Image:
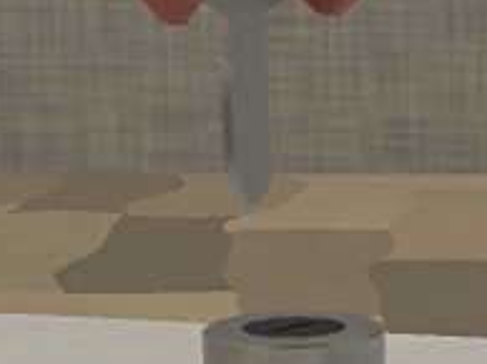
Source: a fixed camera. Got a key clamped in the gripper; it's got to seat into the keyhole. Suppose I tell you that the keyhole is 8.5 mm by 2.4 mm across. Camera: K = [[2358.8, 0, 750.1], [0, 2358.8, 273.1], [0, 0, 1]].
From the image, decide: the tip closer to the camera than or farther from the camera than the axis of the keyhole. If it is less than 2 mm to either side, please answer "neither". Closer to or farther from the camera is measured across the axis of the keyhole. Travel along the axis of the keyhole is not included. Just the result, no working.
Farther
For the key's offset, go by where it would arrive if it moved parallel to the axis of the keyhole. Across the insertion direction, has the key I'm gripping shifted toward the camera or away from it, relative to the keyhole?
It has shifted away from the camera.
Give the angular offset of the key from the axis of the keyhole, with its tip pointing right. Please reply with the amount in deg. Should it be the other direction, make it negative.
2
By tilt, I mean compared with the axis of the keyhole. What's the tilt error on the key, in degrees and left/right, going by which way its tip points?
2° right
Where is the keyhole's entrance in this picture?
[294, 327]
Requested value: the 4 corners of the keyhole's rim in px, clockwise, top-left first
[265, 331], [309, 321], [322, 323], [278, 333]
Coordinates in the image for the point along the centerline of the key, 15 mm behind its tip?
[242, 97]
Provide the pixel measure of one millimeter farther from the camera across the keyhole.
1.5
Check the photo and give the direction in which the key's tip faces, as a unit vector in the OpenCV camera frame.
[0.02, 0.99, 0.15]
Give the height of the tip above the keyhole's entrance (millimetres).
14.9
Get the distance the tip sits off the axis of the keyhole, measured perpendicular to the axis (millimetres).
15.2
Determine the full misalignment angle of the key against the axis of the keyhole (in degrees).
3
